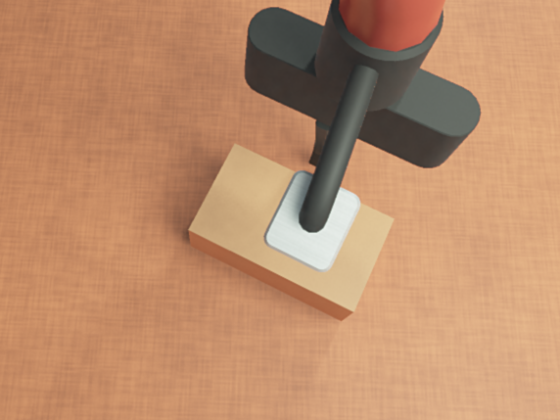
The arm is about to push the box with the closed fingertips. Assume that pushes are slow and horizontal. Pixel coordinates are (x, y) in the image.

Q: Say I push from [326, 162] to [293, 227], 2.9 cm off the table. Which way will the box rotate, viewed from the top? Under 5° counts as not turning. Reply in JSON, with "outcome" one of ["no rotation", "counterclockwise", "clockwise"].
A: {"outcome": "no rotation"}
